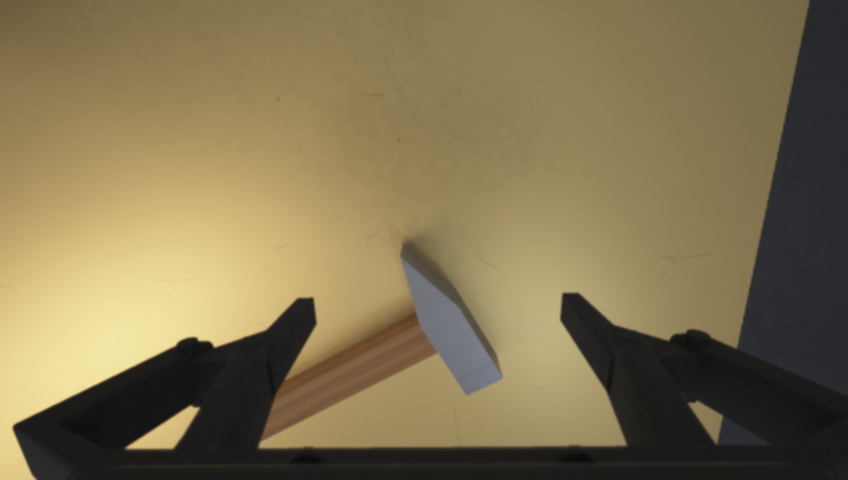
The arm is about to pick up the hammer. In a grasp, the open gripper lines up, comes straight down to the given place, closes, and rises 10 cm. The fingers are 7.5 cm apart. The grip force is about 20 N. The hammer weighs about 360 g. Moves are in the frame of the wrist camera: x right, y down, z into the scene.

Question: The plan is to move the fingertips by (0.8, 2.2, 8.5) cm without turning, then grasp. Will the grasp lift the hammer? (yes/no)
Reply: no

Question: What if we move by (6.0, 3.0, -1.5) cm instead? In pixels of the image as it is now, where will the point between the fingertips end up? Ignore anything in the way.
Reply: (664, 432)

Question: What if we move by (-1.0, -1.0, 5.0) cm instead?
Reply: (411, 265)

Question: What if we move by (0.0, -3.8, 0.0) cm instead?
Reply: (437, 185)

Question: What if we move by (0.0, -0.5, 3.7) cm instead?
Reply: (433, 279)
